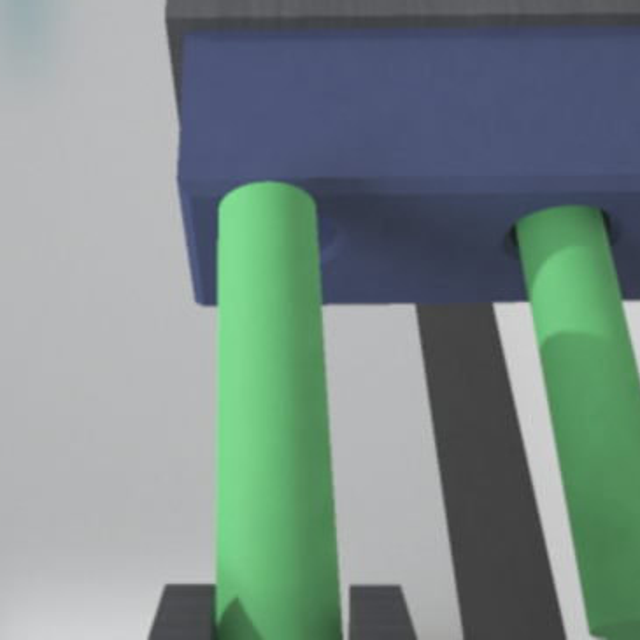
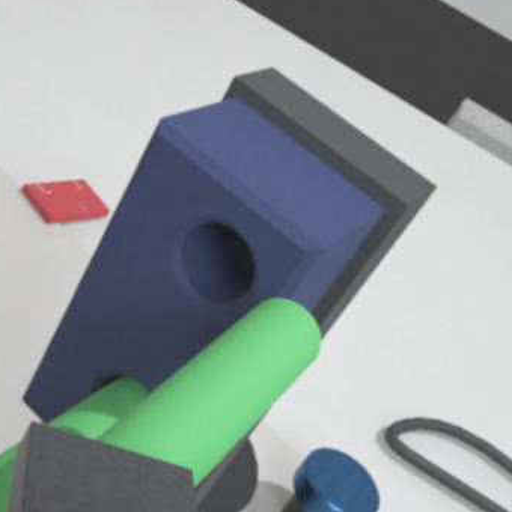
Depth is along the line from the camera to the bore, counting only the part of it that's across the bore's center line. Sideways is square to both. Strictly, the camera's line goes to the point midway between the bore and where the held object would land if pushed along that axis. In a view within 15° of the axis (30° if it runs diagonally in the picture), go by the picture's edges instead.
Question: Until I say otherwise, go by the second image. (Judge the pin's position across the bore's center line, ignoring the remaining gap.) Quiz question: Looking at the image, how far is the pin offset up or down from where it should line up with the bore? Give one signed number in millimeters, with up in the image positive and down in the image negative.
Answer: -16 mm
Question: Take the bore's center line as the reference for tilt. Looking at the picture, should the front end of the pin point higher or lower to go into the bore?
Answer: lower
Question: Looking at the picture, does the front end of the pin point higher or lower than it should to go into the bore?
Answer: higher
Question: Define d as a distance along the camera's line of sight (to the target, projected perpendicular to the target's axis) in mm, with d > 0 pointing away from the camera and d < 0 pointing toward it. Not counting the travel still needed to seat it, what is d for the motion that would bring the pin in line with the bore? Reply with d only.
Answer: 9
